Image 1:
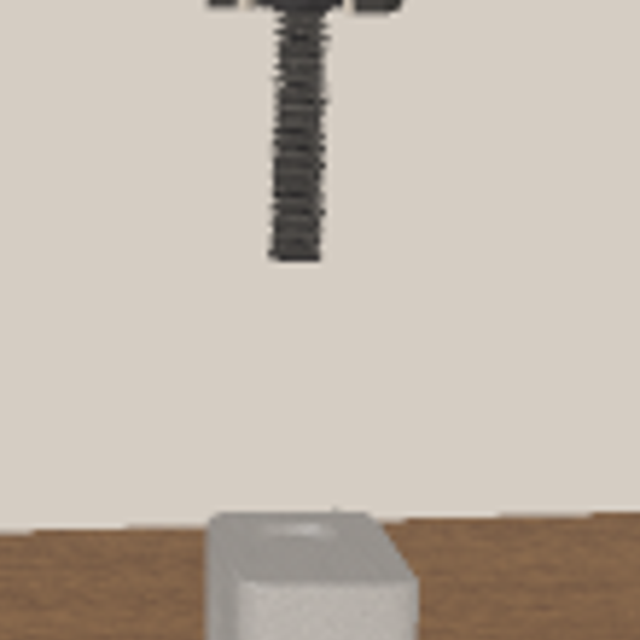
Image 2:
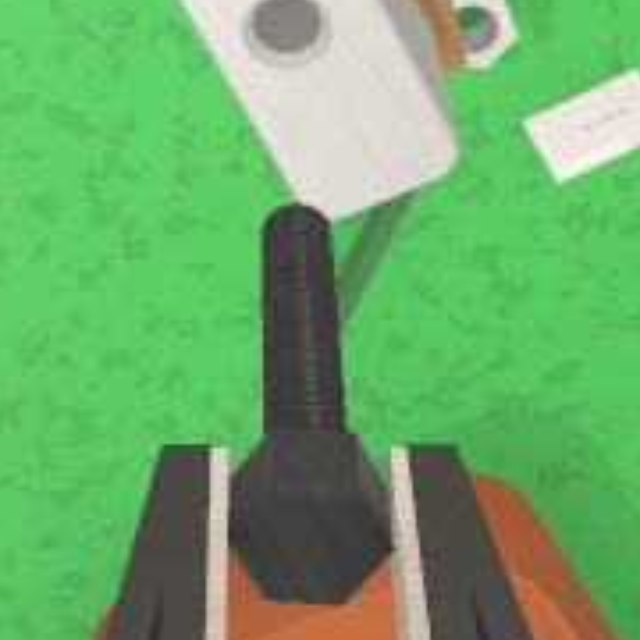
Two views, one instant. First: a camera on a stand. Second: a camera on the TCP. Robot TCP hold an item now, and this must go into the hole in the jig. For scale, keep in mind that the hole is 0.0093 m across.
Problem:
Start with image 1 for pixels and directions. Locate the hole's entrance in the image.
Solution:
(294, 532)
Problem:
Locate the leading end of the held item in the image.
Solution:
(295, 259)
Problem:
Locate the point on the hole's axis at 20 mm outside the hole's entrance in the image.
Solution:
(295, 393)
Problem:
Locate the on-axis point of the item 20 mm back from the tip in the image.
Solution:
(299, 115)
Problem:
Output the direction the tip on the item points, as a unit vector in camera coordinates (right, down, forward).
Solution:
[-0.01, 0.99, 0.12]
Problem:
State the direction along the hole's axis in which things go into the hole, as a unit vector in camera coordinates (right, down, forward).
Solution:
[0.01, 0.99, 0.17]
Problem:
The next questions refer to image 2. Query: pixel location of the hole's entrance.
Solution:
(287, 30)
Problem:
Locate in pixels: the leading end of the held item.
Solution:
(296, 232)
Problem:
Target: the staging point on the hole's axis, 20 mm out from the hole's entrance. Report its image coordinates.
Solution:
(291, 120)
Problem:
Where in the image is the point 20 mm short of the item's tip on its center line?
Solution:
(302, 363)
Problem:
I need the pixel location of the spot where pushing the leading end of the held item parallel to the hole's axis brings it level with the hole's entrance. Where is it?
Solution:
(287, 35)
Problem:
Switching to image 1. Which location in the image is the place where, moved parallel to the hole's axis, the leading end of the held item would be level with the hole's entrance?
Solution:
(292, 533)
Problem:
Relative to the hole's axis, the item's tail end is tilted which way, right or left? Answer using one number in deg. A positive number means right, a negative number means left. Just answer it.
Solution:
+1
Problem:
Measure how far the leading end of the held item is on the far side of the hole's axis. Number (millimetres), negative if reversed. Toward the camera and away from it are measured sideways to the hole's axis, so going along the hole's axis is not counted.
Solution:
-1
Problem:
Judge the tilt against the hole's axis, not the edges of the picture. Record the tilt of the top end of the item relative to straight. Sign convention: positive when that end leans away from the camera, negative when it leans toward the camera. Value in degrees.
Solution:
3°
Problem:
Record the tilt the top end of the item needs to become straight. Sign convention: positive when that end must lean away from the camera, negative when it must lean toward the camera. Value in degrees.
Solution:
-3°
